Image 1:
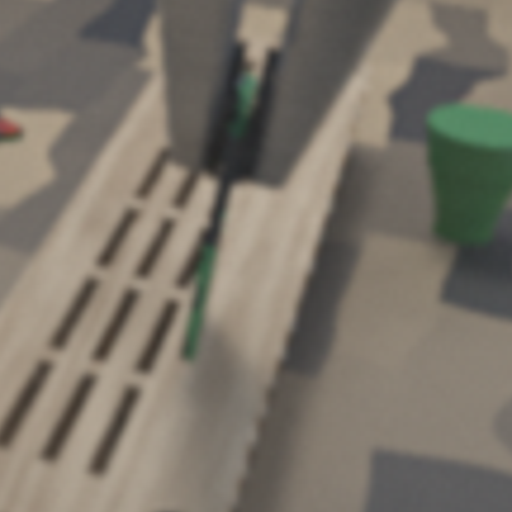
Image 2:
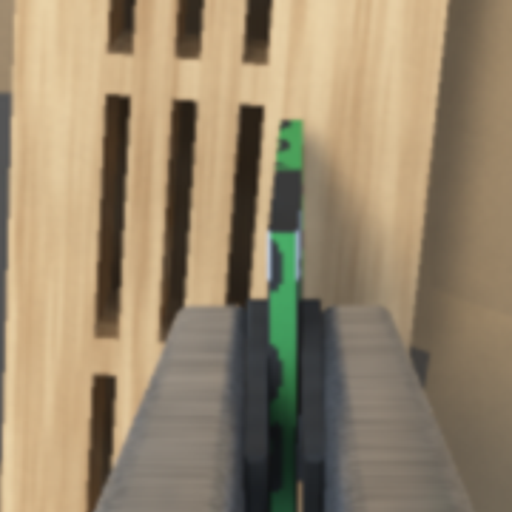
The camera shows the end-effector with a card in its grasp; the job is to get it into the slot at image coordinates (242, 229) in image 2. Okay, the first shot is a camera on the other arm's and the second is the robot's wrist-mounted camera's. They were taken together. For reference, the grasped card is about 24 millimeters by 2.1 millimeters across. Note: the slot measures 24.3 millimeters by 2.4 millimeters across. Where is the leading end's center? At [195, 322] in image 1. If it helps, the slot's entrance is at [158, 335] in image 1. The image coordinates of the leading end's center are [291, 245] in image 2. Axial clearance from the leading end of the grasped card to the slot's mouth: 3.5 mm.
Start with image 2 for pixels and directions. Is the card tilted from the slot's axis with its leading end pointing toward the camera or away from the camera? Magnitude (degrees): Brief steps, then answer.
If it were straight, the card would be seen about 19° from end-on
It's seen about 19° from end-on
Its rear end leans 19 - 19 = 0°
Answer: 0°
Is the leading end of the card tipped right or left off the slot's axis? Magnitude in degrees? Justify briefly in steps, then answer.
Leading end at [291, 245]
30 mm back along its center line: [283, 382]
If it were straight, that would be at [293, 383]
The difference has a component of 10.1 px left
At about 14.07 px/mm, that's 10.1 / 14.07 = 0.7 mm
Its rear end leans asin(0.7 / 30) = 1° that way, so its leading end points right
Answer: Right, 1°
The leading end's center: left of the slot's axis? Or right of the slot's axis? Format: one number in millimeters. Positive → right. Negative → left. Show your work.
Leading end at [291, 245], slot at [242, 229]
Gap along the axis ≈ 3.5 mm
Pushed straight in, it lands at [291, 232]
Its miss has a component of 48.7 px right
Scale that way ≈ 10.53 px/mm
Offset = 48.7 / 10.53 = 4.6 mm
Answer: 4.6
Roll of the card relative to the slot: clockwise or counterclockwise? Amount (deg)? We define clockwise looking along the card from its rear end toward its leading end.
Counterclockwise, 4°
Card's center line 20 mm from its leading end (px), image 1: [224, 190]
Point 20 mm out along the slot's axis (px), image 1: [188, 205]
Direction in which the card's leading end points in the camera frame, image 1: [-0.15, 0.80, 0.59]
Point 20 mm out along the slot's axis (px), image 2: [235, 307]
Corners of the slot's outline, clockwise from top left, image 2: [238, 103], [265, 105], [246, 348], [221, 346]
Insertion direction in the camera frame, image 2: [0.00, -0.25, 0.97]
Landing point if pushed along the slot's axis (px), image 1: [190, 343]
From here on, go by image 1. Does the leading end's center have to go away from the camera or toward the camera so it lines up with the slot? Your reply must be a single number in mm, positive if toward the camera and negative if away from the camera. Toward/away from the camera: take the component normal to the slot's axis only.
-0.4
